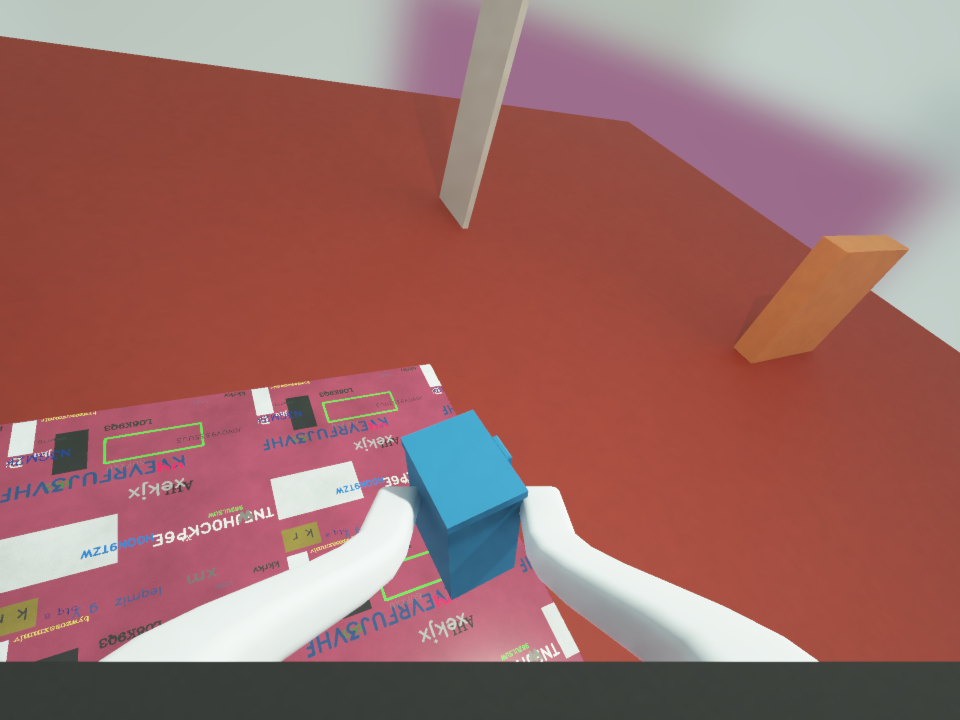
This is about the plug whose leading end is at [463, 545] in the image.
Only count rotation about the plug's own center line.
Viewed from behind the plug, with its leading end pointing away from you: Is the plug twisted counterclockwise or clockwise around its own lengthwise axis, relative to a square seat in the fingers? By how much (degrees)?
Counterclockwise, 28°
